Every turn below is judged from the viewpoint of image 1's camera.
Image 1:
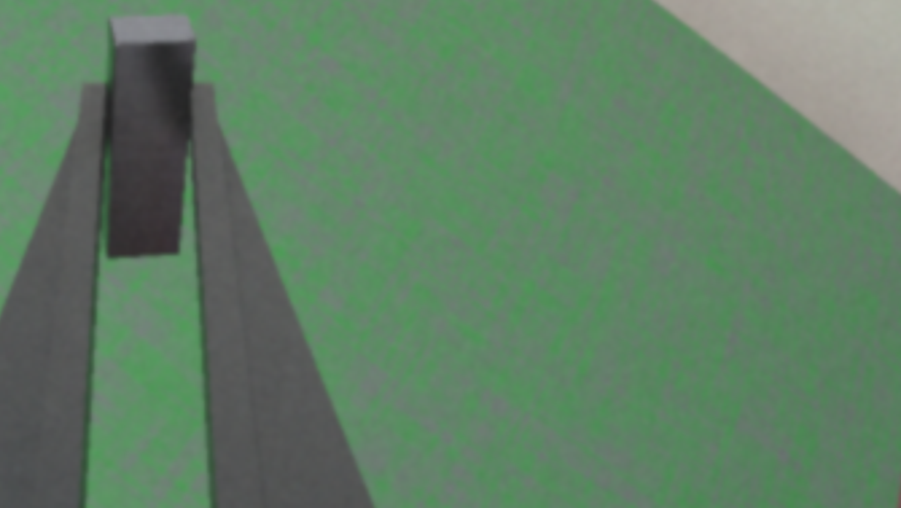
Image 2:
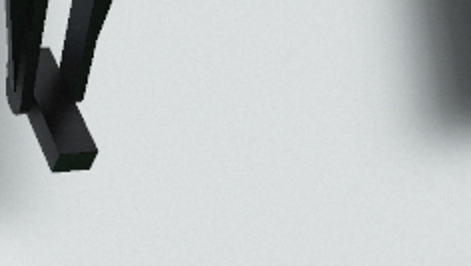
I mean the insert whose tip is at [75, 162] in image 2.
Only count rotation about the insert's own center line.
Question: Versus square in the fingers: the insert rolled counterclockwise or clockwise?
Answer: counterclockwise

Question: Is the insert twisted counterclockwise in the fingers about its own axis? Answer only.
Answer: yes
